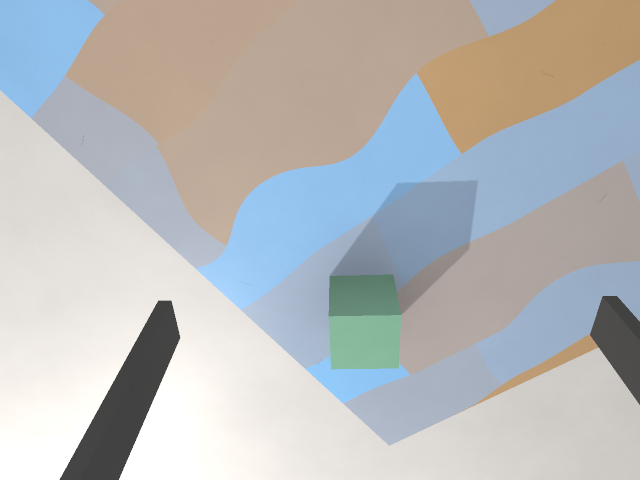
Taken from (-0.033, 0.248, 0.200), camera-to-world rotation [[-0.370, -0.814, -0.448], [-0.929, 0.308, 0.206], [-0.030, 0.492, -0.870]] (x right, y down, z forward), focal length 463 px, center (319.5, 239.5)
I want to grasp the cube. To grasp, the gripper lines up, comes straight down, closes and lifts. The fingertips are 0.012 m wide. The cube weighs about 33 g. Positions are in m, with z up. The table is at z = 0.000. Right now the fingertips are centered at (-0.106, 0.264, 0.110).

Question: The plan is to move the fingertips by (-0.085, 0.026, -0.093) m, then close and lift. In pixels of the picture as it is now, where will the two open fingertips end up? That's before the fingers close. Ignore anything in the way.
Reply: (269, 338) and (469, 337)

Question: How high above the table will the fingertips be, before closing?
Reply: 0.017 m

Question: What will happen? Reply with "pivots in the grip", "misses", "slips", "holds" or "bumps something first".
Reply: holds
